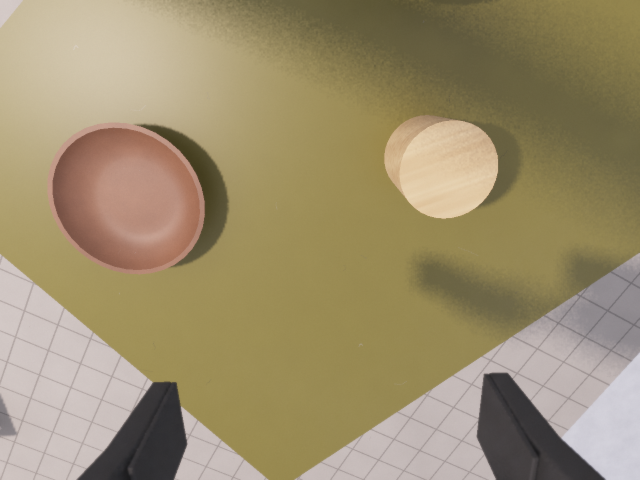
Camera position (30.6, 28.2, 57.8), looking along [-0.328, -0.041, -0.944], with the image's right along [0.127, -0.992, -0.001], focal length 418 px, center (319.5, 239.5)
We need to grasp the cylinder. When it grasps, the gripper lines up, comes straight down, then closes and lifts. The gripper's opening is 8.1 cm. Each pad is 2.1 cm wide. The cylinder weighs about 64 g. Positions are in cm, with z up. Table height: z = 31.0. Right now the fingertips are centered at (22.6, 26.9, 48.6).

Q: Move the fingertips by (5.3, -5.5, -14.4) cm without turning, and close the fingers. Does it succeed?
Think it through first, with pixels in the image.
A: Open fingertips: (361, 163) and (506, 159)
Their height above the table: 3.1 cm
Way in: clear.
The fingers overlap it by 2.3 cm from their tips.
Width at the pads: 4.9 cm
Once gripped, the pads press on it head-on.
Weight: about 64 g
Center of mass: (434, 162), 0.2 cm horizontally from the middle of where it's gripped
The pads can hold that.
Answer: Yes.
